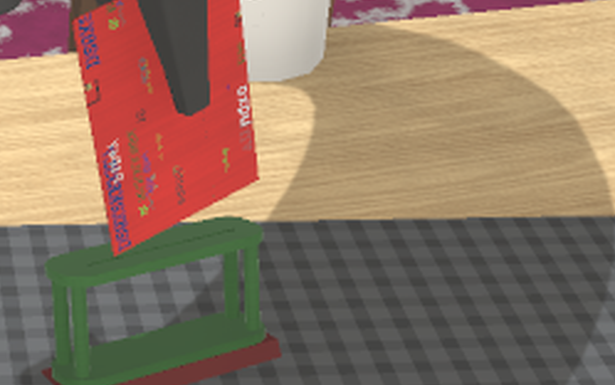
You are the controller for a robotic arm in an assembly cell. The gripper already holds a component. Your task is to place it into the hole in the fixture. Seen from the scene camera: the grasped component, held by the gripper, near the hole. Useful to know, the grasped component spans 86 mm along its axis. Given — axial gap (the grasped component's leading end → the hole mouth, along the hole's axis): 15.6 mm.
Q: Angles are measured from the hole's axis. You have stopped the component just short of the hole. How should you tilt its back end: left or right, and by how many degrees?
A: Right, 5°
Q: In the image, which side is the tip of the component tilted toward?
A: Right
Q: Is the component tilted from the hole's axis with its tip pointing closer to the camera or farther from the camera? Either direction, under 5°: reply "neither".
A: farther
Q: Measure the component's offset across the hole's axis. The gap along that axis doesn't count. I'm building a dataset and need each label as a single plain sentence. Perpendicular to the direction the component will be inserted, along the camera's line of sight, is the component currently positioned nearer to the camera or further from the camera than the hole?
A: It is positioned nearer to the camera.
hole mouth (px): (162, 246)
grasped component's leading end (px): (187, 217)
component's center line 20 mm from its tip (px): (180, 166)
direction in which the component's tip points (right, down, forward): [0.10, 0.76, 0.64]
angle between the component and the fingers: 15°
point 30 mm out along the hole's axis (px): (158, 156)
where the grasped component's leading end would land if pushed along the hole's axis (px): (189, 264)
